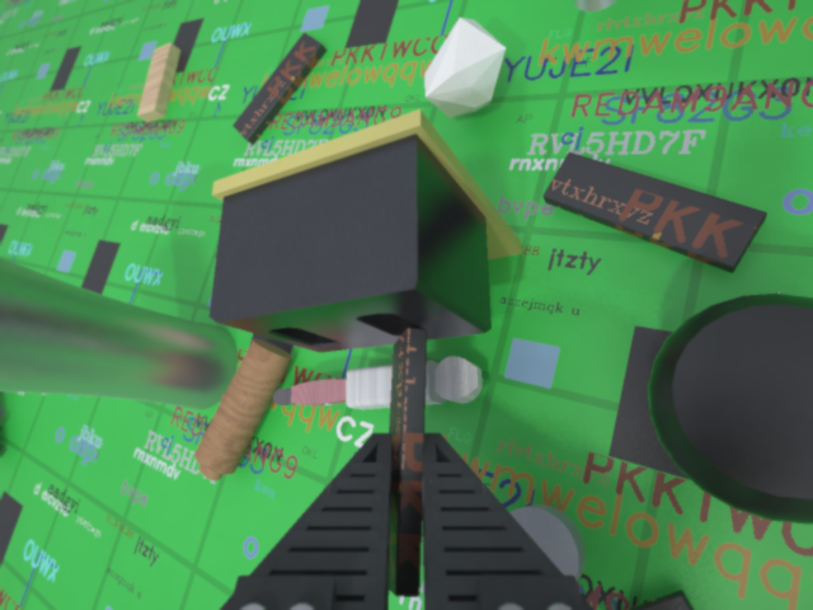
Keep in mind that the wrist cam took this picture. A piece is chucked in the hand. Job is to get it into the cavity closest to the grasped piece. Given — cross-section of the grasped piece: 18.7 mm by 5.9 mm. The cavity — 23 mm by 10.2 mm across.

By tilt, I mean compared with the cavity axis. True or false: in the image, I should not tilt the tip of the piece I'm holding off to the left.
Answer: False
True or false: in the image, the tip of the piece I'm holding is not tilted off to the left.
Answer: True
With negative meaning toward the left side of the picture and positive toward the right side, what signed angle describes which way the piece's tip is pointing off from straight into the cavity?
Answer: +2°
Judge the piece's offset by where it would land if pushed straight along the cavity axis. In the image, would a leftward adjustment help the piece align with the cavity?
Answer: Yes
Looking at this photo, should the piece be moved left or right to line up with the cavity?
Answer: It should be moved left.
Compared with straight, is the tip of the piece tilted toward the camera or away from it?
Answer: The tip is tilted 3° away from the camera.
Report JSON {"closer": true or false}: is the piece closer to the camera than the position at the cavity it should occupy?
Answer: {"closer": false}
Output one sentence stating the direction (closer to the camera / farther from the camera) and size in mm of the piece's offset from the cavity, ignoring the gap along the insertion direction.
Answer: The piece is 9 mm farther from the camera.
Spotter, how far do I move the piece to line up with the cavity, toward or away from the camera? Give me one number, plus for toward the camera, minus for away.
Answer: +9 mm
